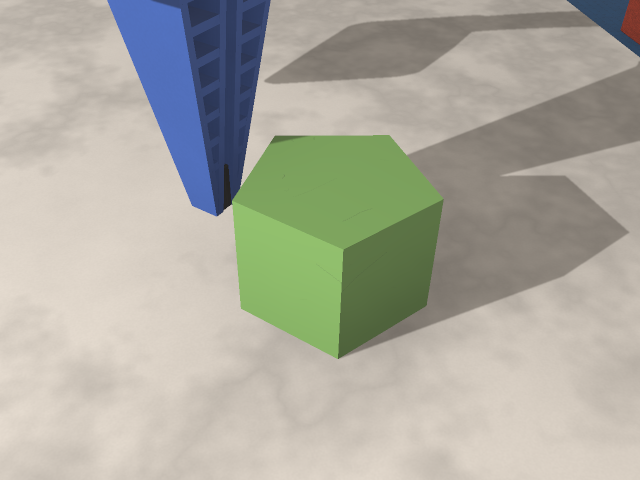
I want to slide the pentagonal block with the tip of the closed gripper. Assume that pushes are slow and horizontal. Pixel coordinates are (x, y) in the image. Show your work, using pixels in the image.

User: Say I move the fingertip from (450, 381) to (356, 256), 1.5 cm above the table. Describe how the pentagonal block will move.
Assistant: Center of mass: (334, 236)
Looking along the push, its line passes 0.6 cm right of the center of mass.
Pushing on the right turns it counterclockwise.
Answer: It slides, and turns counterclockwise by about 20° (seen from above).
